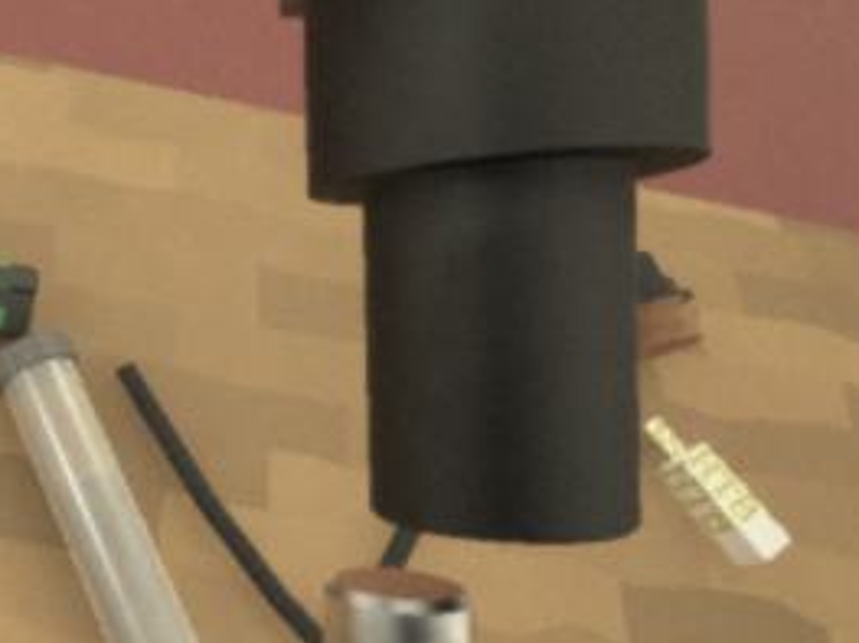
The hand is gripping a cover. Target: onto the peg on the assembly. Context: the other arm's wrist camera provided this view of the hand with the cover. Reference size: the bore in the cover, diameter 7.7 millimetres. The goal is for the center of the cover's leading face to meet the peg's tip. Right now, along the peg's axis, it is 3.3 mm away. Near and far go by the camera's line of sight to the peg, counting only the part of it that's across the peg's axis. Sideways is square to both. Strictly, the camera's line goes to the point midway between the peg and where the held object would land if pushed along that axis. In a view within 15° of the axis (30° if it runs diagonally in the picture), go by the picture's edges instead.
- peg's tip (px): [396, 583]
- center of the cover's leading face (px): [496, 518]
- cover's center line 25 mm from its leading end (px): [486, 33]
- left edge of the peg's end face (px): [334, 576]
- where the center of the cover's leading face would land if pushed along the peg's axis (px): [496, 582]
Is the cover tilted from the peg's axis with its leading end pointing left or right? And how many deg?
right, 1.1°
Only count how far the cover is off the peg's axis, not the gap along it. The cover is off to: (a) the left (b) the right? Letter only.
b
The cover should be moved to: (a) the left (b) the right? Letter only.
a
